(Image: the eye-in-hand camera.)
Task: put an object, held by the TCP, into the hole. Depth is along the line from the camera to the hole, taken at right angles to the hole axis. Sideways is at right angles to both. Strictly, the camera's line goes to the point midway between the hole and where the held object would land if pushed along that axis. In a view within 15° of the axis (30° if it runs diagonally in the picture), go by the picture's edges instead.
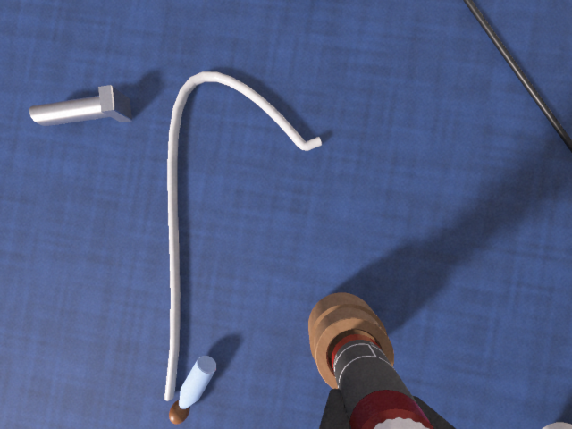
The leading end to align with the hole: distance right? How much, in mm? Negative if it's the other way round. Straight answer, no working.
-0.6
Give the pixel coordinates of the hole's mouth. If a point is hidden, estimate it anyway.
x=354, y=357
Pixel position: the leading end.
x=356, y=357
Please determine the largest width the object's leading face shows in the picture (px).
43 px
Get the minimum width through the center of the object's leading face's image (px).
41 px
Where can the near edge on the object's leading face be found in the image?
x=348, y=337
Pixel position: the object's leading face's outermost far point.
x=364, y=377
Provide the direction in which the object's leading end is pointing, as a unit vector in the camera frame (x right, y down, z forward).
[0.05, 0.04, 1.00]
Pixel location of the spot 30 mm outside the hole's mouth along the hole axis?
x=378, y=413
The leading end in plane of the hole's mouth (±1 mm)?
yes
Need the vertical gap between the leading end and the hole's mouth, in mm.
0.4 mm
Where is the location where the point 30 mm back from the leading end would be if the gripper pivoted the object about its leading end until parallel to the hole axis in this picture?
x=380, y=414
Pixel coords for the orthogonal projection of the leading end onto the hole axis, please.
x=354, y=357
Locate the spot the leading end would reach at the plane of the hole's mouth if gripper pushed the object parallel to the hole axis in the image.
x=356, y=357
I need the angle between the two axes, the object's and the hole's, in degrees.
1.3°
